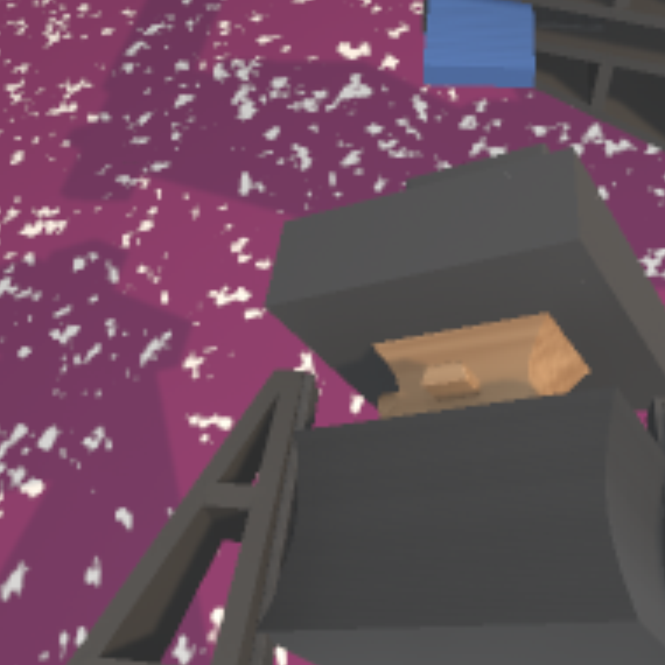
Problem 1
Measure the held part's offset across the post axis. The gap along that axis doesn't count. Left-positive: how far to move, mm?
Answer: 1.4 mm

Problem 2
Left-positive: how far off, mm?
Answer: -1.4 mm

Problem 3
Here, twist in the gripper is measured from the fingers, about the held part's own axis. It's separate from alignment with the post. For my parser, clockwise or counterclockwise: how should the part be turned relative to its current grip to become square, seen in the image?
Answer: clockwise

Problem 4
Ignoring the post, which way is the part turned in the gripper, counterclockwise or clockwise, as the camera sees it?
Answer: It's turned counterclockwise in the gripper.

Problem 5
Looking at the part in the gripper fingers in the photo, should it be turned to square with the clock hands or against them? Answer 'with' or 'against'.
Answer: with

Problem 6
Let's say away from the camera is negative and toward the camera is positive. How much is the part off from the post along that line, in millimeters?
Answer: -4.5 mm

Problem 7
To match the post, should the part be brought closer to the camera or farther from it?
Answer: Closer

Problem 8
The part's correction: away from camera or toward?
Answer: Toward the camera.

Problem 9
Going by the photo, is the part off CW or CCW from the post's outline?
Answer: It's off 25° CCW.

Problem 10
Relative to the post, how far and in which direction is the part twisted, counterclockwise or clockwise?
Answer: It's twisted 25° counterclockwise.

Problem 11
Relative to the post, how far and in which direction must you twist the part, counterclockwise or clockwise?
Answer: Twist it 25° clockwise.
